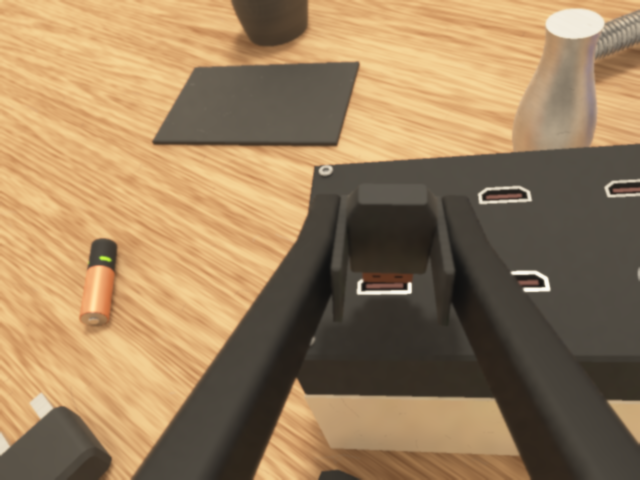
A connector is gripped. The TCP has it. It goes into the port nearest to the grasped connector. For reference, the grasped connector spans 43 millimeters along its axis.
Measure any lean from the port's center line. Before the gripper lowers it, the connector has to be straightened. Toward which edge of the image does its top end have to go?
Left
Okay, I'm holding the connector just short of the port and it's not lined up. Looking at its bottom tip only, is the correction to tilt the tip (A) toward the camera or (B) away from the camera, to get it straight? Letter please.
A
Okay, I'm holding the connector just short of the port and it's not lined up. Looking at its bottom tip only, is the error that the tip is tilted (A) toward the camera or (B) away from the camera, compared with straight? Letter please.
B
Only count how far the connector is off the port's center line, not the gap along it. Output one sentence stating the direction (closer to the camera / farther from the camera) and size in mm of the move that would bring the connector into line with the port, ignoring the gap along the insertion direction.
Move it 3.5 mm farther from the camera.
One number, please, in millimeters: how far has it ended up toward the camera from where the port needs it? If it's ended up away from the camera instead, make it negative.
+3.5 mm
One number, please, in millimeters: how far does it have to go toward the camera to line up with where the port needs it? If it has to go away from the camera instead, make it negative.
-3.5 mm
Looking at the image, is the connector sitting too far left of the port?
No
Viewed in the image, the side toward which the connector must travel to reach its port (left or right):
Left
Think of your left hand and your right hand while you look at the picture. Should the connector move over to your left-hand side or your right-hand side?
It should move over to the left-hand side.
